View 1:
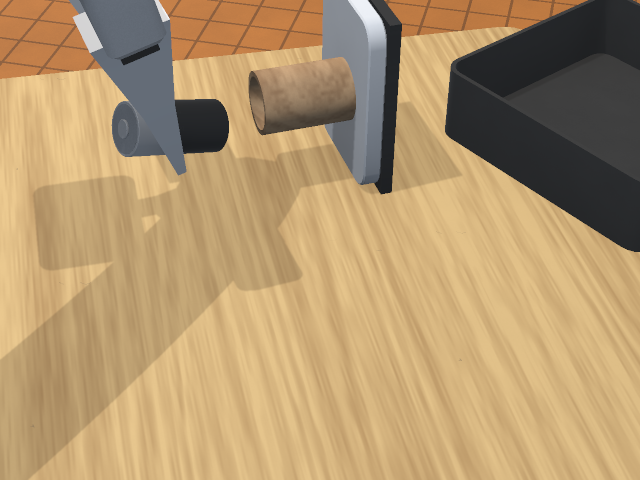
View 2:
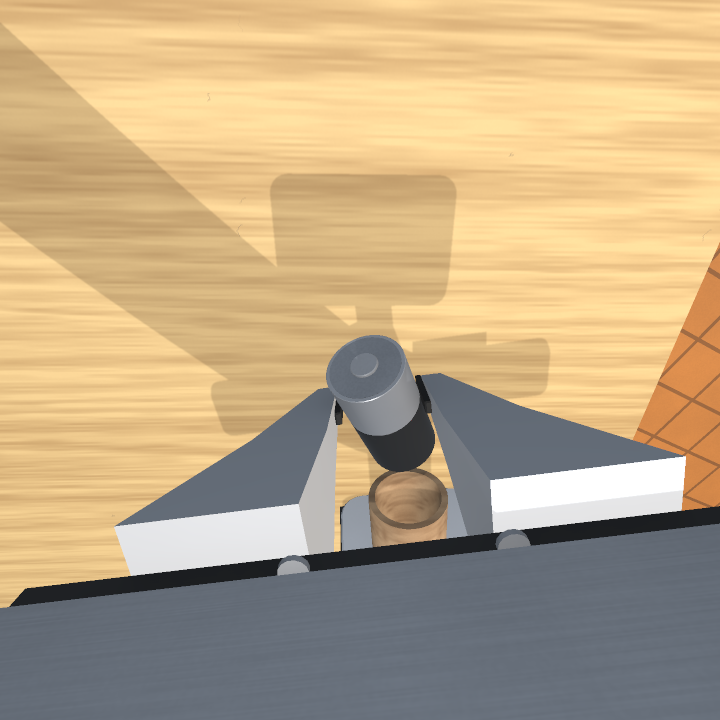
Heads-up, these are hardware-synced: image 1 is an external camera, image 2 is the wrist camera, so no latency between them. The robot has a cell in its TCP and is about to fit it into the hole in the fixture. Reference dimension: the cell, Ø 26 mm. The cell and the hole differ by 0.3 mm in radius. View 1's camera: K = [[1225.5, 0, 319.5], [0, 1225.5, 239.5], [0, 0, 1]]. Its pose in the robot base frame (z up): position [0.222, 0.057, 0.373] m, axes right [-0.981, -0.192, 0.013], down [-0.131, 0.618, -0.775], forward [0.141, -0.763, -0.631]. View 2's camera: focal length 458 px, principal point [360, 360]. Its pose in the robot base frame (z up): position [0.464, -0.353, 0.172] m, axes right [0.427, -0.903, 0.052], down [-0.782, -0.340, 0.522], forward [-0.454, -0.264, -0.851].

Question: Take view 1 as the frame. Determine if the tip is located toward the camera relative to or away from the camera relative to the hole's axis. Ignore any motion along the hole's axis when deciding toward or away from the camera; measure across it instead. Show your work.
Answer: View 1: tip at [214, 125], hole at [257, 103]
View 2: tip at [402, 441], hole at [407, 496]
Let g be the gap along the axis, d the offset away from view 1's camera, and s the offset downward in view 1
s ≈ 7.3 mm
In view 1 it looks 22.1 mm out along the axis: 0.98 g + 0.22 d = 22.1
In view 2 it looks -1.7 mm across the axis (right is positive): 0.75 d - 0.66 s = -1.7
Solving: g = 21.6 mm, d = 4.2 mm
So: Away

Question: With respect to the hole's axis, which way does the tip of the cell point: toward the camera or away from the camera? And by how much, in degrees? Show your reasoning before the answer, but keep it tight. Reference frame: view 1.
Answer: If it were straight, the cell would be seen about 79° from end-on
It's seen about 57° from end-on
Its back end leans 79 - 57 = 22° toward the camera, so its tip points away from the camera
So: Away, 22°
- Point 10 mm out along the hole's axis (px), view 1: [237, 106]
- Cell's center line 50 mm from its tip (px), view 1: [124, 129]
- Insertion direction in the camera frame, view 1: [0.95, -0.19, 0.25]
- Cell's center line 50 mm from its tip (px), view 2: [364, 366]
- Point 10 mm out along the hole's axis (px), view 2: [407, 478]
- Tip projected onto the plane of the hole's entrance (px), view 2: [403, 480]
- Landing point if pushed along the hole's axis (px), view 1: [257, 118]

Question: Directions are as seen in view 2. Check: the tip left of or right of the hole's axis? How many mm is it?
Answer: Left, 1.7 mm

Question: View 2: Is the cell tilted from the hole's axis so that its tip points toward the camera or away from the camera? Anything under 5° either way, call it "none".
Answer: Away

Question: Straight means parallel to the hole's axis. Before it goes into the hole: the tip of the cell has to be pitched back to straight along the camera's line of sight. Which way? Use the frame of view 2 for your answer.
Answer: Toward the lens
